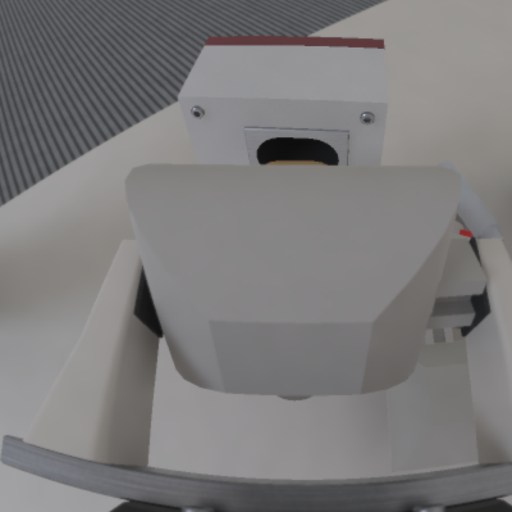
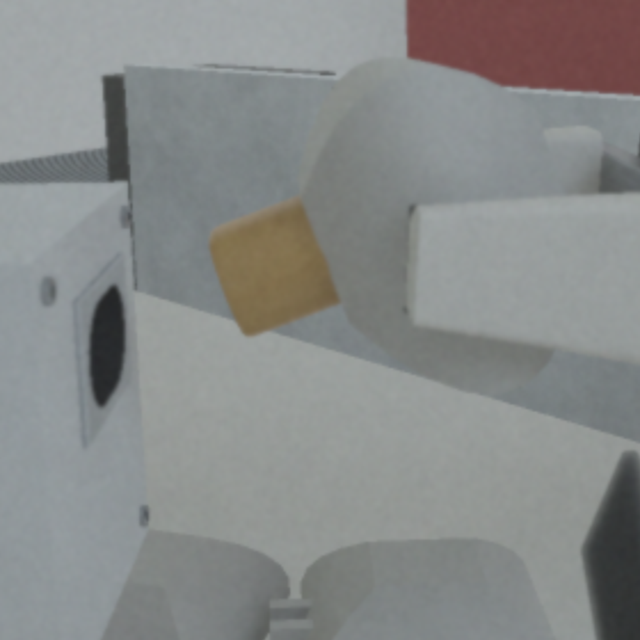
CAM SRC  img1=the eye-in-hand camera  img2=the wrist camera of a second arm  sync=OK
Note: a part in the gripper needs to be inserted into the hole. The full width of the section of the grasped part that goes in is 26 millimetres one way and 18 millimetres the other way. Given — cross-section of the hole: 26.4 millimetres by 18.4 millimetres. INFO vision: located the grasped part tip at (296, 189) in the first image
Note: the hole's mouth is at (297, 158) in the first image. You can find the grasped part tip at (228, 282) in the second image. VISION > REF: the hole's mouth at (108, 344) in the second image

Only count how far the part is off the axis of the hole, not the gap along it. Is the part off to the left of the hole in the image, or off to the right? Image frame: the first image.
It's off to the right.

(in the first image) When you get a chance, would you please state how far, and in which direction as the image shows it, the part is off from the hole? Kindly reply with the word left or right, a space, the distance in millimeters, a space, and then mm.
right 1 mm

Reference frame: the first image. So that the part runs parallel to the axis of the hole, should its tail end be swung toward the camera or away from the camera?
Away

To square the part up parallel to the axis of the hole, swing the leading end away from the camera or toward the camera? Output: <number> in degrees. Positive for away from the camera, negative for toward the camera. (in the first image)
-20.0

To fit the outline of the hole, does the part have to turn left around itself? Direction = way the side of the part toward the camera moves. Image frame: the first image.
Yes

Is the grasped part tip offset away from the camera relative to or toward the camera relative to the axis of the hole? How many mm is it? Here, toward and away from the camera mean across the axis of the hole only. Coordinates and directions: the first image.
Toward, 10 mm

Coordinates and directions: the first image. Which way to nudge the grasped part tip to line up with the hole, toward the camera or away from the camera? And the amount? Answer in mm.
Away, 10 mm

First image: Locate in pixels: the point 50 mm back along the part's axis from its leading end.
(292, 337)

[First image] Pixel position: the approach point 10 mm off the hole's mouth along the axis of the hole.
(293, 182)

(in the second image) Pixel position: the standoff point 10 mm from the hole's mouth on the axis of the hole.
(166, 344)

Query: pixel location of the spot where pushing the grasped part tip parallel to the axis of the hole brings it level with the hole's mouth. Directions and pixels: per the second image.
(108, 283)

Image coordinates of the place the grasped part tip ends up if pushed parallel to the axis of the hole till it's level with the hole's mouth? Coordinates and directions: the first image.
(304, 136)
